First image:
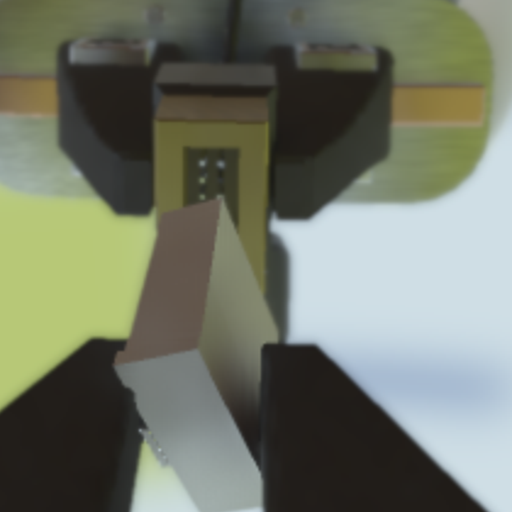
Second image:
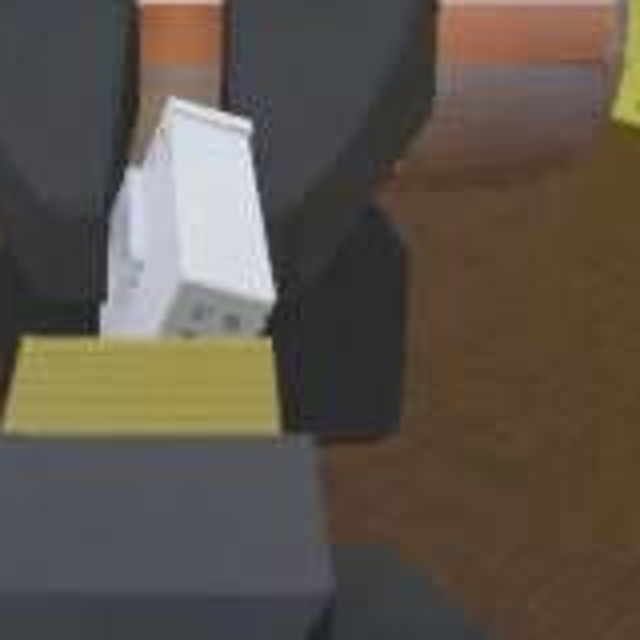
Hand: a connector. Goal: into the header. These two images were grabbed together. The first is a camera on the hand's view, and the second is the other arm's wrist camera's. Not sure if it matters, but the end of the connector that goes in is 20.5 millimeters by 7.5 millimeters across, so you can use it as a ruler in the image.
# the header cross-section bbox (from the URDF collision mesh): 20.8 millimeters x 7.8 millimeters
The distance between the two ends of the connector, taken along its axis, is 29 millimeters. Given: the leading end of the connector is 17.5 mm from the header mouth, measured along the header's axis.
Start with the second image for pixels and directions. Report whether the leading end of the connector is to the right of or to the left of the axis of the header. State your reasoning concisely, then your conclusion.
Leading end at x=183, y=391, header at x=151, y=520
Gap along the axis ≈ 17.5 mm
Pushed straight in, it lands at x=181, y=519
Its miss has a component of 29.8 px to the right
Scale that way ≈ 14.94 px/mm
Offset = 29.8 / 14.94 = 2.0 mm
So: Right

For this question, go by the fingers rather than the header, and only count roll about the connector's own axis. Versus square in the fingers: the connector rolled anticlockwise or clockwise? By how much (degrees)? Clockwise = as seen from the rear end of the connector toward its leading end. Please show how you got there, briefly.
Across its leading end, its midline runs from x=137, y=380 to x=228, y=403
Square in the fingers, that would run from x=135, y=393 to x=231, y=390
So it's rolled about 20° anticlockwise
So: Anticlockwise, 20°

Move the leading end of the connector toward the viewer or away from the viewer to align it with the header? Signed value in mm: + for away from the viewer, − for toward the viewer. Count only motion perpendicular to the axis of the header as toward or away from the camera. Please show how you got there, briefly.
Leading end at x=183, y=391, header at x=151, y=520
Gap along the axis ≈ 17.5 mm
Pushed straight in, it lands at x=181, y=519
Its miss has a component of 1.4 px toward the viewer
Scale that way ≈ 11.93 px/mm
Offset = 1.4 / 11.93 = 0.1 mm
So: 0.1

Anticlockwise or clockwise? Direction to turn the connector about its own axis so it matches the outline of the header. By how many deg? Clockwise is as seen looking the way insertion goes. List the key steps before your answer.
Across its leading end, its midline runs from x=137, y=380 to x=228, y=403
Matched to the header, that would run from x=135, y=393 to x=231, y=390
So it's rolled about 20° anticlockwise
So: Clockwise, 20°

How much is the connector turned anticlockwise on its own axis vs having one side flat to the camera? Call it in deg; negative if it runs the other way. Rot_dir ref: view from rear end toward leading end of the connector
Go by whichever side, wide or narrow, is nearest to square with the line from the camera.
23

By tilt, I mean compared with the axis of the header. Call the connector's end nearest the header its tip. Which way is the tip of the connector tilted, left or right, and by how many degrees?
Right, 3 degrees

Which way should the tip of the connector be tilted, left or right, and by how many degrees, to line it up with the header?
Left, 3 degrees

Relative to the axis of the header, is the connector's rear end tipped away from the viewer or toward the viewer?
Toward

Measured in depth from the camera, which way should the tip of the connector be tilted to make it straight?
Toward the camera
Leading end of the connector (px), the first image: x=221, y=273
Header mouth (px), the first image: x=210, y=217
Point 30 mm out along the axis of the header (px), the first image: x=200, y=323
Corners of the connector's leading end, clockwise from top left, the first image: x=162, y=211, x=222, y=196, x=277, y=329, x=221, y=342
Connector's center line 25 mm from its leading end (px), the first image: x=202, y=416
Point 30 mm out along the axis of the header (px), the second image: x=161, y=319
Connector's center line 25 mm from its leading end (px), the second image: x=172, y=225
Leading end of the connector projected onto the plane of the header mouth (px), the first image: x=224, y=218
